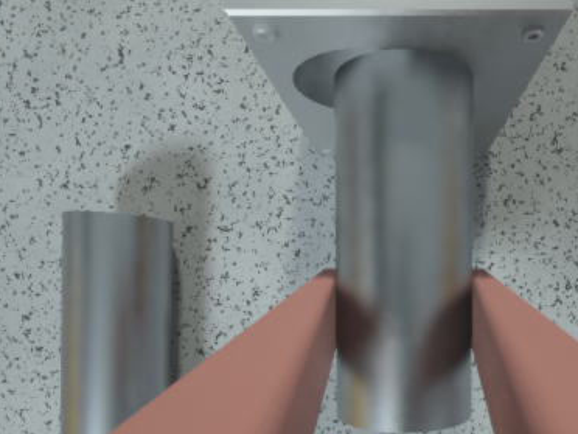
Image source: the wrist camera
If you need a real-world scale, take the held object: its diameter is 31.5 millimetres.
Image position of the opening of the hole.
[371, 85]

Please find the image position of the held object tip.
[404, 81]

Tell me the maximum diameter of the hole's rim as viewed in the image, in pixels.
156

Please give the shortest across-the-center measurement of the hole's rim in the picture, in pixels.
66

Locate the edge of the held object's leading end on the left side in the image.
[334, 80]

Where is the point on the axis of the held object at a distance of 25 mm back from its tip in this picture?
[404, 193]

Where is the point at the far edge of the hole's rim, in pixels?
[373, 113]

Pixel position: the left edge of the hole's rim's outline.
[293, 84]

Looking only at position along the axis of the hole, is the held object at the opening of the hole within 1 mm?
yes

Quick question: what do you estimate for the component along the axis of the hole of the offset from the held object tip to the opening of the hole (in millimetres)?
0.4

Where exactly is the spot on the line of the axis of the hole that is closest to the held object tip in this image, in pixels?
[371, 87]

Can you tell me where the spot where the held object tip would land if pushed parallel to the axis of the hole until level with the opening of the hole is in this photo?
[404, 79]

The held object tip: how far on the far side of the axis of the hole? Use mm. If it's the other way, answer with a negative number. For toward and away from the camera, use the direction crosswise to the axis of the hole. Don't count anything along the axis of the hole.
-3.3

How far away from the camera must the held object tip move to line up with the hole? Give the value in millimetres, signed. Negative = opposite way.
3.3

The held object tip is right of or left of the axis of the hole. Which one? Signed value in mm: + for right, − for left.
7.5

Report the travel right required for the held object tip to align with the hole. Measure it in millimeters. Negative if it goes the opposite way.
-7.5
